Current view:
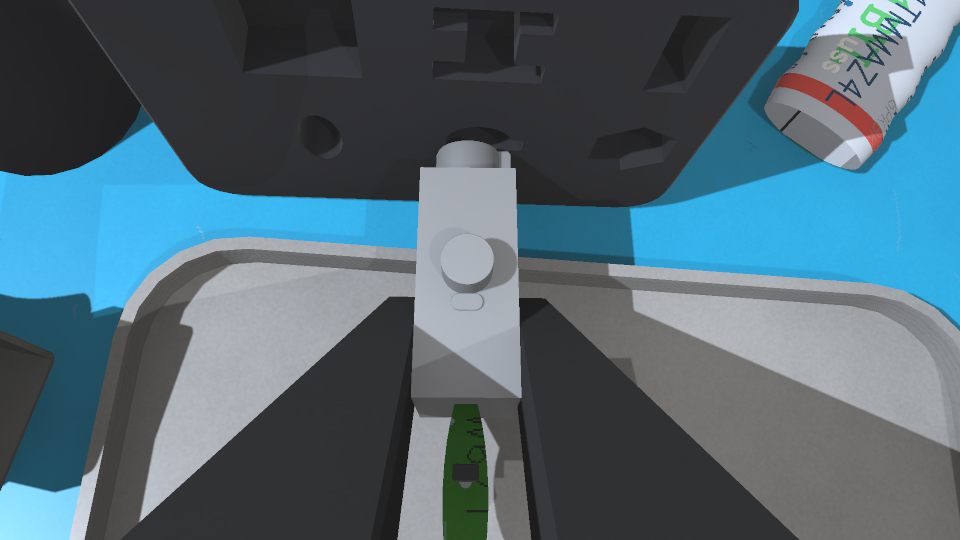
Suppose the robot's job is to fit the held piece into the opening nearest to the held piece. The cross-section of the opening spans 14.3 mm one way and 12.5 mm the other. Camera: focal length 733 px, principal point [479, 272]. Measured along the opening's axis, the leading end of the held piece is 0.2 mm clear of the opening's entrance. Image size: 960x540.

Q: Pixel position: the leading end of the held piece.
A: [468, 154]
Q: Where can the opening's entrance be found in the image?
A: [478, 144]
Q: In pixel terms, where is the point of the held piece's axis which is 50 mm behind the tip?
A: [465, 427]
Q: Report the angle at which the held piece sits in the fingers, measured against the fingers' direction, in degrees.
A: 51°
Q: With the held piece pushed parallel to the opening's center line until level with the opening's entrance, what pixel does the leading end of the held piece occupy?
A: [468, 154]
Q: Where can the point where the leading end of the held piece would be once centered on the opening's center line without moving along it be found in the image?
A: [478, 144]
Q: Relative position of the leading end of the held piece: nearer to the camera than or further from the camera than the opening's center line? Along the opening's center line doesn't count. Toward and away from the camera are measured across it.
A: further
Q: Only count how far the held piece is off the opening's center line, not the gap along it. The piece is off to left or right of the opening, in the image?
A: Left
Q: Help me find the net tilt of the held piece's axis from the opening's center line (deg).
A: 0°
